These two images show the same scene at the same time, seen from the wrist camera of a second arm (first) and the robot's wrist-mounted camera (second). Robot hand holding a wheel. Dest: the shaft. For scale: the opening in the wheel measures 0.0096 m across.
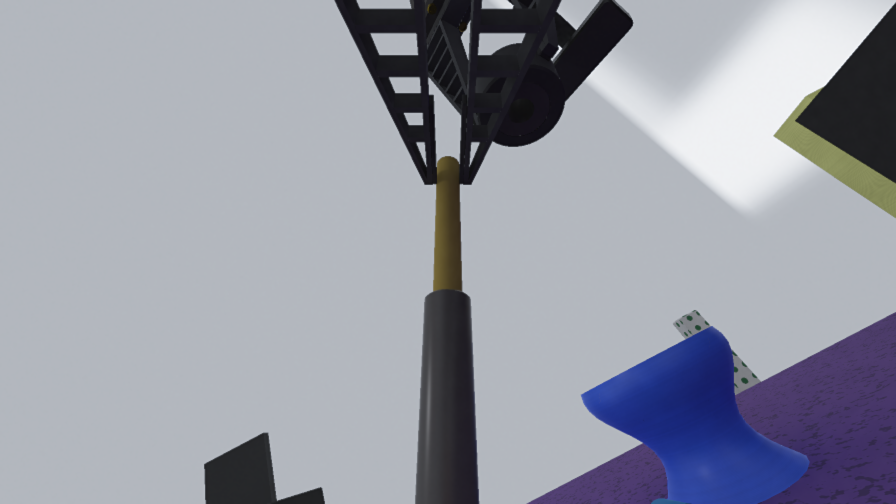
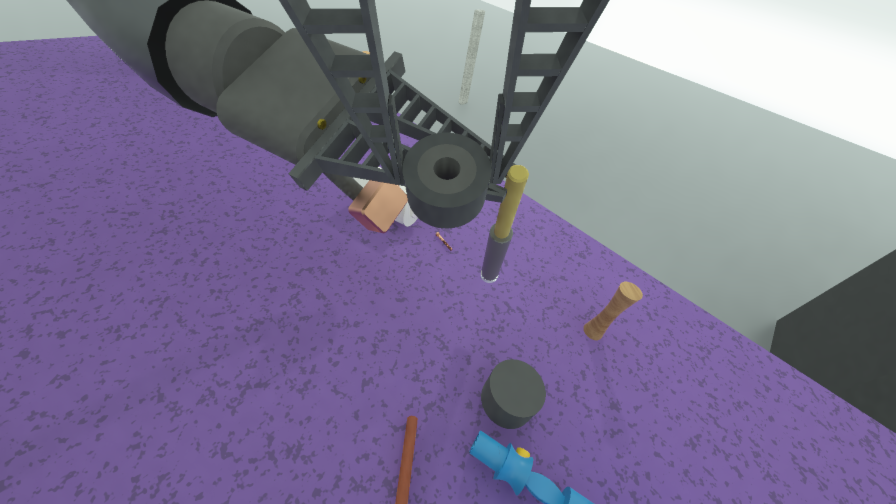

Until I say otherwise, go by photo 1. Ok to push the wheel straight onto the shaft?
No. Tilt the wheel's rear end 3° toward the viewer, pivoting on its leading end. Move the wheel 29.2 mm to the left and 16.0 mm away from the viewer. Then guide it straight on.
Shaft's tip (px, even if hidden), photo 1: (448, 163)
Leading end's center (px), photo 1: (520, 111)
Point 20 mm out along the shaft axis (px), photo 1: (448, 132)
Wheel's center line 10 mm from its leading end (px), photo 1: (516, 96)
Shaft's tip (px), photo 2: (518, 172)
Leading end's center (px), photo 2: (446, 194)
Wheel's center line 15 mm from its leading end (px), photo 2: (446, 172)
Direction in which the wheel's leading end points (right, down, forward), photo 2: [-0.02, 0.36, 0.93]
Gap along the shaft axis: 4.2 mm
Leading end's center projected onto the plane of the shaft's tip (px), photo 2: (446, 199)
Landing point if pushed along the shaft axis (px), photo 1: (522, 118)
